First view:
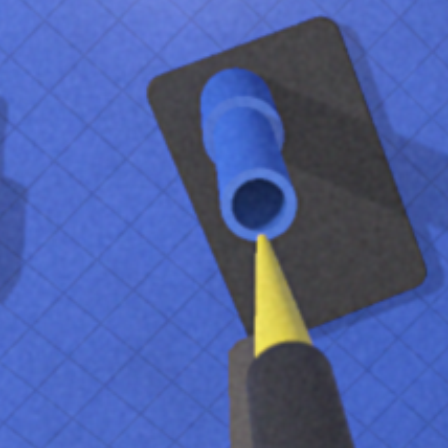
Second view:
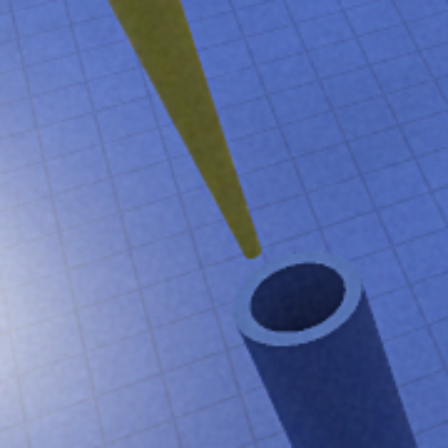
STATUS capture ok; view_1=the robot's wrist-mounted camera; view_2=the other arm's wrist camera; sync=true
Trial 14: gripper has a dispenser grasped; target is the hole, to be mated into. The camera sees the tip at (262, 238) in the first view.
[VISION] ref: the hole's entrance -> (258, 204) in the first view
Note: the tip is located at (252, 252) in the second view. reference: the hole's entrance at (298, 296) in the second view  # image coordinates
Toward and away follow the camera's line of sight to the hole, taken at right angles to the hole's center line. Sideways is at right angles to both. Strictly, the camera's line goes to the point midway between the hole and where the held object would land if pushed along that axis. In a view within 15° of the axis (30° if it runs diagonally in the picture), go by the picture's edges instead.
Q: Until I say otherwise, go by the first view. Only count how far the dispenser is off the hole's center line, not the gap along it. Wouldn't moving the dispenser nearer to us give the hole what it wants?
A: Yes
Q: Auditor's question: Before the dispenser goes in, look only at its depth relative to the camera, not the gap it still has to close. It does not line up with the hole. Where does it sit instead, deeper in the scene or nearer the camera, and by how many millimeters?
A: Deeper in the scene, 2.8 mm
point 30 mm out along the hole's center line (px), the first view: (271, 261)
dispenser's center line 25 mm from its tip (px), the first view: (273, 293)
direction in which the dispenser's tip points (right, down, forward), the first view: [-0.19, -0.27, 0.94]
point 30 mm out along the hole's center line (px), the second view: (198, 43)
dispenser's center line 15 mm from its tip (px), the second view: (198, 124)
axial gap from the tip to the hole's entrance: 0.91 cm
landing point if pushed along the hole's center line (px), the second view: (280, 319)
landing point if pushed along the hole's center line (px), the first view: (258, 222)
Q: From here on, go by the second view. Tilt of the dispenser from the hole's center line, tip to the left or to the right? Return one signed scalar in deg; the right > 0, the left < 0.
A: 0
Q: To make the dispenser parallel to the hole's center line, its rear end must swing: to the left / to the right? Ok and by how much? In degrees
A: 0°
